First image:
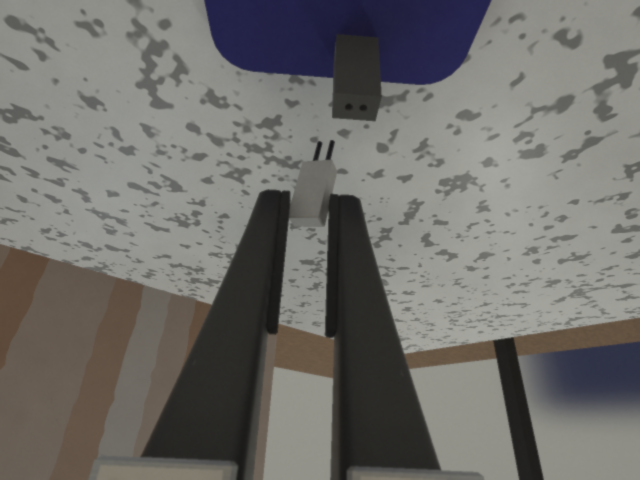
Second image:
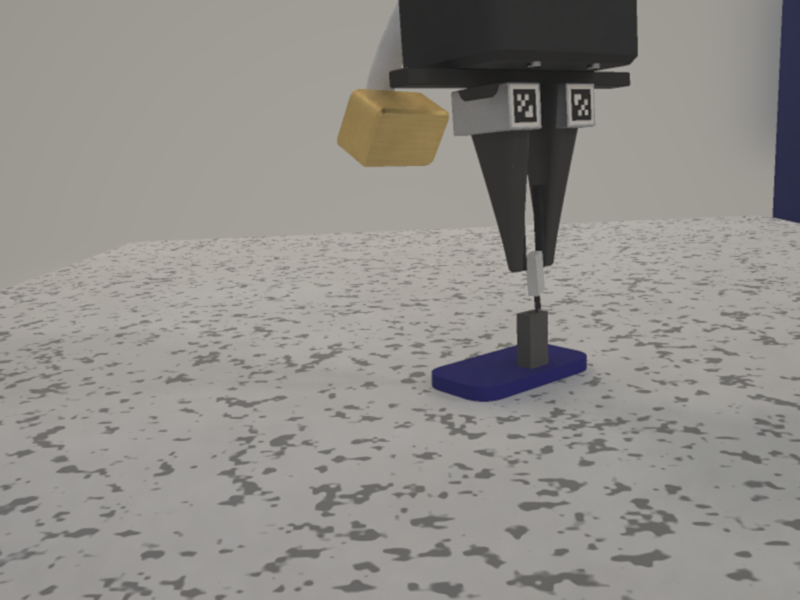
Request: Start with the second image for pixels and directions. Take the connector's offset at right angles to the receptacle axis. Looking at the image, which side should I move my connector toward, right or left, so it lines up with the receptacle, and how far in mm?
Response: Left, 2.5 mm
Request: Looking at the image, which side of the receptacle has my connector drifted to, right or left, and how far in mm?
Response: Right, 2.5 mm
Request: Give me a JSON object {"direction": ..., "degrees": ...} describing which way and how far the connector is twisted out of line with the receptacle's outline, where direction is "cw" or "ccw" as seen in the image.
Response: {"direction": "ccw", "degrees": 22.6}
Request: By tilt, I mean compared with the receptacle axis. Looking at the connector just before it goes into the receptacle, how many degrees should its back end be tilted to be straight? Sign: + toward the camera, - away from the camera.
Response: -8.9°
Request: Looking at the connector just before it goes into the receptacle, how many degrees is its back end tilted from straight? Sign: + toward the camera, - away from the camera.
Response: +8.9°
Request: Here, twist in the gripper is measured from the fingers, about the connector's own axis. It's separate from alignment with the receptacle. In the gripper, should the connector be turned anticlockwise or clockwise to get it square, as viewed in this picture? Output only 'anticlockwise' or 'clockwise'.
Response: clockwise
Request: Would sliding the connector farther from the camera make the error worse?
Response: No
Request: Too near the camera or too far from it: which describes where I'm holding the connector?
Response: Too near the camera.
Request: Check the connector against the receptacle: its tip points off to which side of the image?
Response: Right
